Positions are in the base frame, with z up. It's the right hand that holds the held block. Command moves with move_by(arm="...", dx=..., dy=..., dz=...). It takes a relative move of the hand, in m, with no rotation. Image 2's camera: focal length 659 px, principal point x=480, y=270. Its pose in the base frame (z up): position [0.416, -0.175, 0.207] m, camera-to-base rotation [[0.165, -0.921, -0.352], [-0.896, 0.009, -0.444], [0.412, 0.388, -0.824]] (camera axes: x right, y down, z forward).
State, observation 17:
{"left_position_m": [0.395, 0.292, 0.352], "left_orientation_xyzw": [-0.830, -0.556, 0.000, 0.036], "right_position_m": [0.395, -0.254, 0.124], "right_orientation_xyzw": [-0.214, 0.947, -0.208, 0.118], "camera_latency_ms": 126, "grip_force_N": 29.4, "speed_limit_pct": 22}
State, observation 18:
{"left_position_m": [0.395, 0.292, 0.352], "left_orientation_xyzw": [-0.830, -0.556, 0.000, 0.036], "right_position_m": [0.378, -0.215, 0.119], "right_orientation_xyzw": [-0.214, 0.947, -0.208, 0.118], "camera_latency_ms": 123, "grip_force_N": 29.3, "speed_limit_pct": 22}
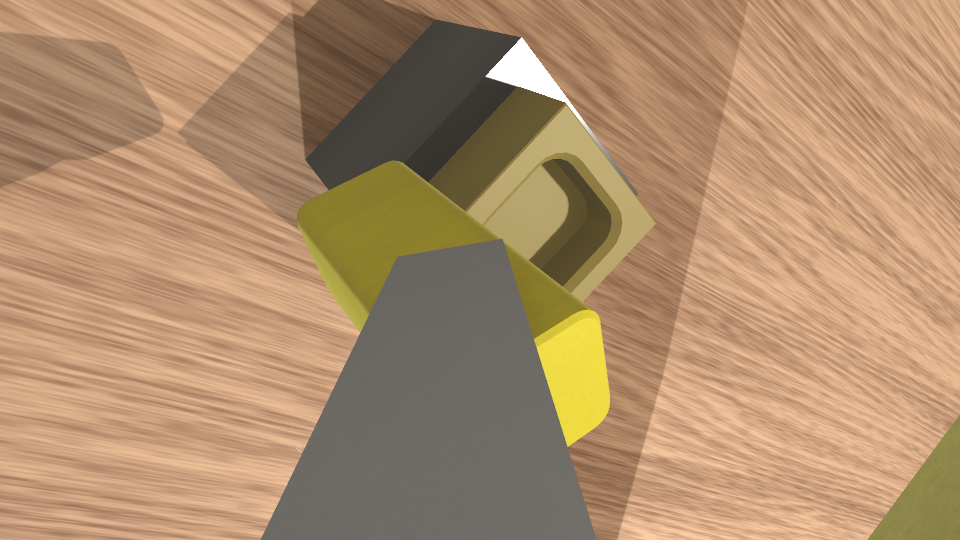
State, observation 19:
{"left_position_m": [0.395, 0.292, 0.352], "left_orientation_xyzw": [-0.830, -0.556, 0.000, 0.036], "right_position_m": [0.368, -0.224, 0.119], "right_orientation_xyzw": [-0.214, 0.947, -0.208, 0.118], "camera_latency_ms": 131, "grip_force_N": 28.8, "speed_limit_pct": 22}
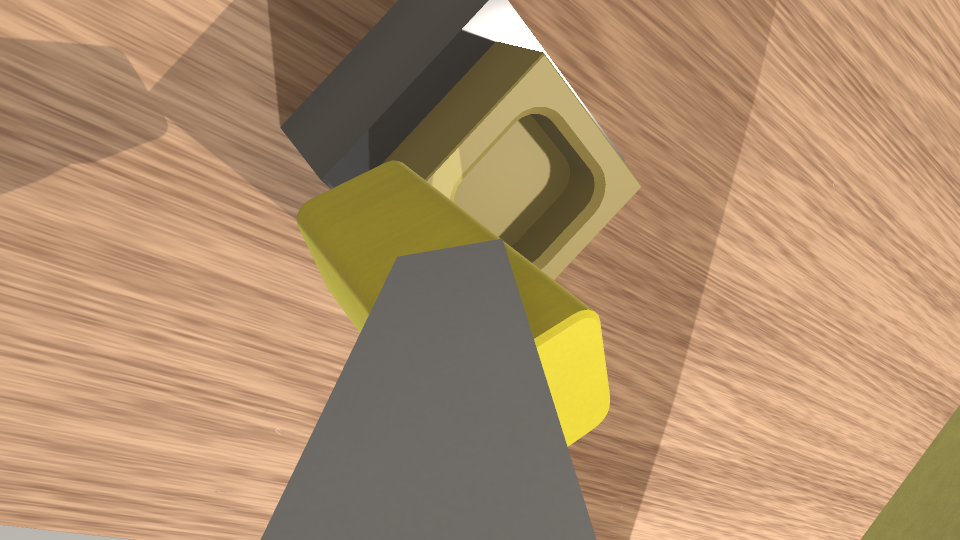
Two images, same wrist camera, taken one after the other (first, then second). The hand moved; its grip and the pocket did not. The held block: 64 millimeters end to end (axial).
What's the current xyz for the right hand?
[0.368, -0.224, 0.119]
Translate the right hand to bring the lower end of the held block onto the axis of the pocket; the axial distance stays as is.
move_by(arm="right", dx=0.008, dy=-0.041, dz=0.000)
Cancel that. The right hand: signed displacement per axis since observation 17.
[-0.027, 0.030, -0.005]
